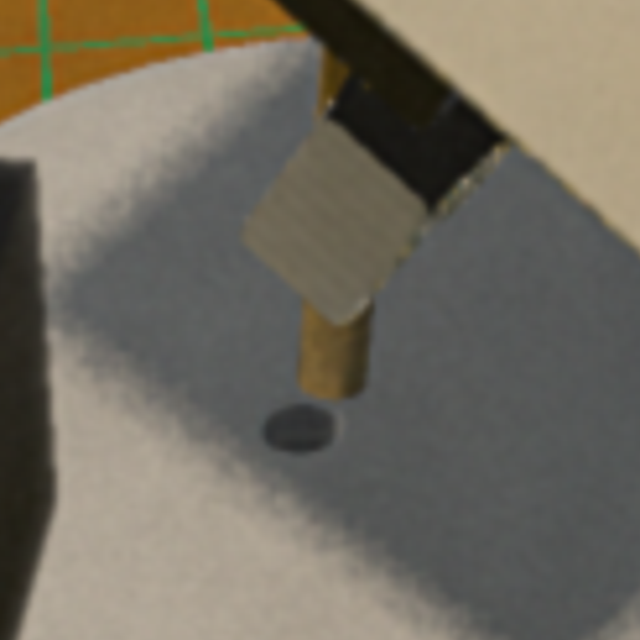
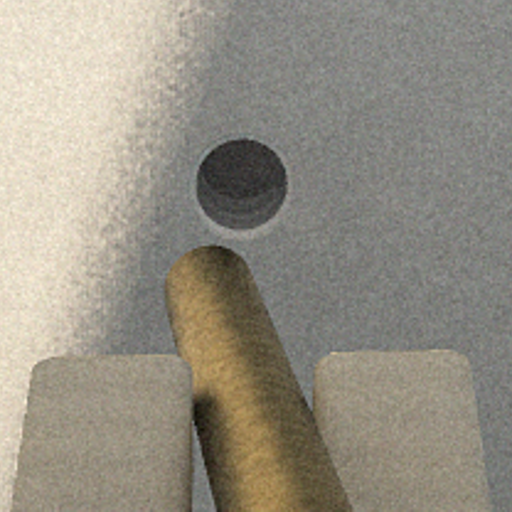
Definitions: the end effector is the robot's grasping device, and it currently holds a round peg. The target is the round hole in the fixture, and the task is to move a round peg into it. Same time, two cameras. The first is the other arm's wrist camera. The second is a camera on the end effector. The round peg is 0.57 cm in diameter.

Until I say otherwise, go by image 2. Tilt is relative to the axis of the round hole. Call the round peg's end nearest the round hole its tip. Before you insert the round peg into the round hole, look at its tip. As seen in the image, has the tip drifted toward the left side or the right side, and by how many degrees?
The left side, 8 degrees
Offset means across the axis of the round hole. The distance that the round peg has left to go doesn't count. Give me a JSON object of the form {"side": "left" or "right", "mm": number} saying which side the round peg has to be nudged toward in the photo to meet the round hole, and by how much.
{"side": "right", "mm": 2}
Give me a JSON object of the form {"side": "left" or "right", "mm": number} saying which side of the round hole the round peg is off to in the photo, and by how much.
{"side": "left", "mm": 2}
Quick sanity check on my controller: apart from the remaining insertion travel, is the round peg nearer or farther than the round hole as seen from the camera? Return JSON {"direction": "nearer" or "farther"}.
{"direction": "farther"}
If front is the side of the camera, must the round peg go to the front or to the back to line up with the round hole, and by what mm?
To the front, 5 mm.
